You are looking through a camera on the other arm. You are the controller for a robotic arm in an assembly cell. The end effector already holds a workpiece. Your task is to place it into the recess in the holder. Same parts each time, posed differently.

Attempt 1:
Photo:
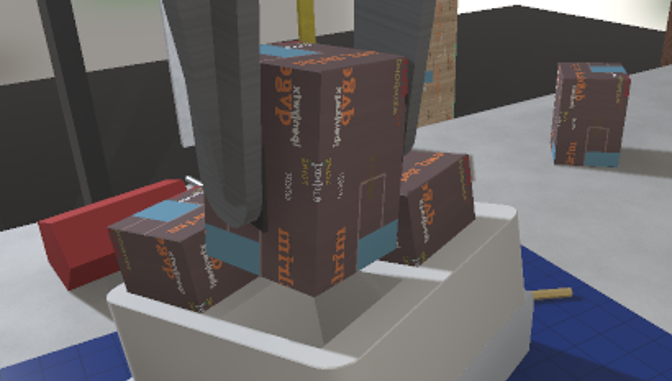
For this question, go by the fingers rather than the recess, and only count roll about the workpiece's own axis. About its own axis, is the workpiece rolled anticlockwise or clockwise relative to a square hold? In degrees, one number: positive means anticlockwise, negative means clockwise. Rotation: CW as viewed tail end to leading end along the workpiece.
13

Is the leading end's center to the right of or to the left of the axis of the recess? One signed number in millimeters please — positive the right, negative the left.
0.2

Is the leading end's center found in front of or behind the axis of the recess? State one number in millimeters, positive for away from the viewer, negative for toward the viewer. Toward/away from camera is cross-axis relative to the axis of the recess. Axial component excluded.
-0.2
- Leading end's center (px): (303, 252)
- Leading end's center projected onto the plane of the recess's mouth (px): (313, 299)

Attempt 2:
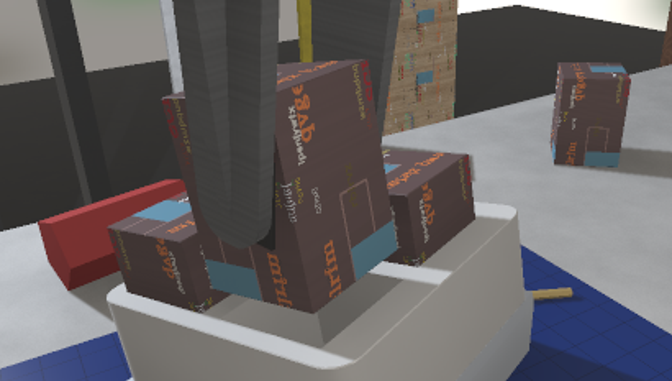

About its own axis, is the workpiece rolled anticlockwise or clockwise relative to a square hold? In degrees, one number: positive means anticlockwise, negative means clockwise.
0

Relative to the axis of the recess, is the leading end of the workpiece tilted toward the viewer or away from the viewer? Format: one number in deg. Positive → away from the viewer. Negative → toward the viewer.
0

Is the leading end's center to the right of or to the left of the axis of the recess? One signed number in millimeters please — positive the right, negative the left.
0.0

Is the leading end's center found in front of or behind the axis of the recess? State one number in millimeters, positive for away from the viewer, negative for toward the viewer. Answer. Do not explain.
0.0
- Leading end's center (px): (306, 269)
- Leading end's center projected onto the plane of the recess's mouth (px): (312, 299)

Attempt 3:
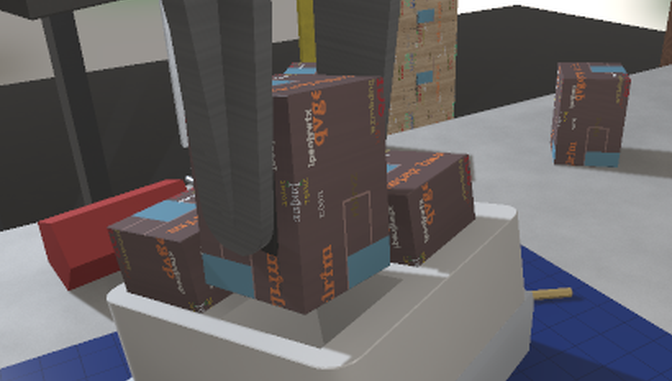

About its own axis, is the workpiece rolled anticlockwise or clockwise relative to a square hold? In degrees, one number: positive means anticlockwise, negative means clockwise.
0

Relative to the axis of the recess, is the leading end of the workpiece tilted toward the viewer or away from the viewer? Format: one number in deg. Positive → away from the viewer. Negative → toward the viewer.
-3

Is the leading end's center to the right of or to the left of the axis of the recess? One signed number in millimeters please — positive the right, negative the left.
-2.1

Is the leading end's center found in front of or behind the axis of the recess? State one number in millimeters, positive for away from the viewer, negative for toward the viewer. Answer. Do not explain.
2.8
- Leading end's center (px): (299, 275)
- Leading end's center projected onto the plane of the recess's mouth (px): (304, 296)

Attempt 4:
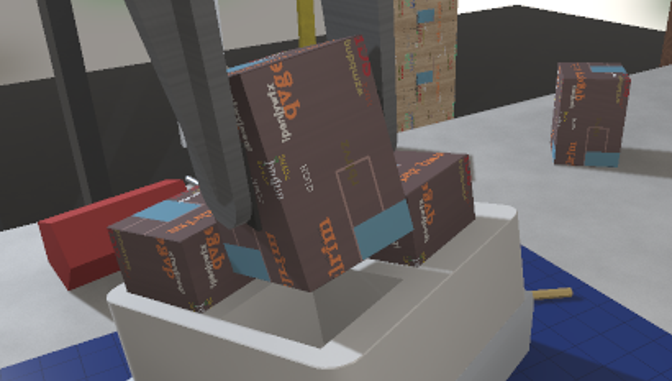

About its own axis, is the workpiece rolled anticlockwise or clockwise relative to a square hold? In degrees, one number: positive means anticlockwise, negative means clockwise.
6

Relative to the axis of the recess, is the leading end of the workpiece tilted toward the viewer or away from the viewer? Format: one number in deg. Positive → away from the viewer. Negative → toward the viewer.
-4

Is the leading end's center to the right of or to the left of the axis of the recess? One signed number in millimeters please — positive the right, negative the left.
5.4

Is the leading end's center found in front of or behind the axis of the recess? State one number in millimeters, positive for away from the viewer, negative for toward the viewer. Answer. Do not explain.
0.4
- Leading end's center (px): (322, 252)
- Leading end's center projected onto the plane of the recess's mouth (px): (330, 294)

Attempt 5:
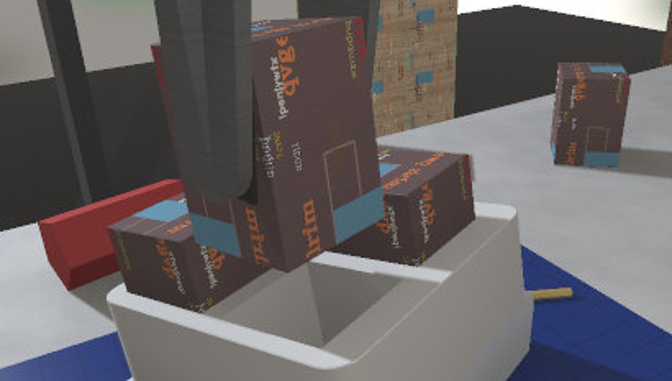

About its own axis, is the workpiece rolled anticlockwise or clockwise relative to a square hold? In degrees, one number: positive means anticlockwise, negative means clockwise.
-4

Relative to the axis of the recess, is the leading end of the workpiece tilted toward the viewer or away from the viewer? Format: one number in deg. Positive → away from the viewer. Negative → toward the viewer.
1

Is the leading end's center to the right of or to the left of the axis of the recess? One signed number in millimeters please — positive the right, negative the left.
-2.0

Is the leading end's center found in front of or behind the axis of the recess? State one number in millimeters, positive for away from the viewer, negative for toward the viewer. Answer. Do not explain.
1.5
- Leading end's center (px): (290, 230)
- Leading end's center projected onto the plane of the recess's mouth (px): (305, 298)
